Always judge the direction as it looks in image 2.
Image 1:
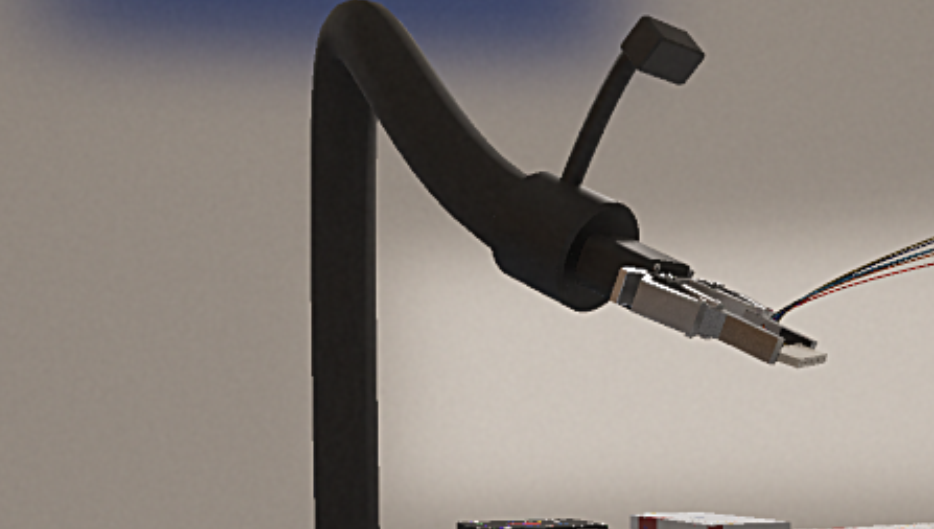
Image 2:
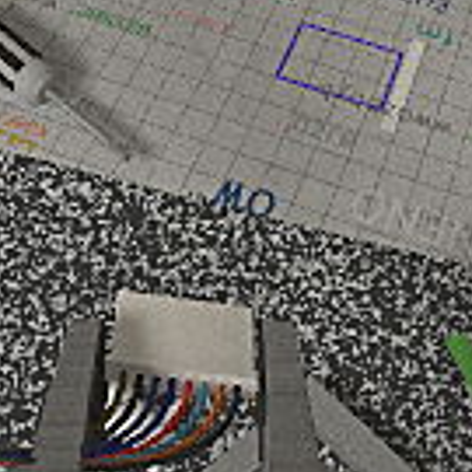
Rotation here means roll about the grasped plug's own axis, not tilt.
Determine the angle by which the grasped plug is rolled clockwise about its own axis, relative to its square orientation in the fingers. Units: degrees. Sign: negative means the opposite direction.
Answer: 9
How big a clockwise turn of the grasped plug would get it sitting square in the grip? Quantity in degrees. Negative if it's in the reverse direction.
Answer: -9
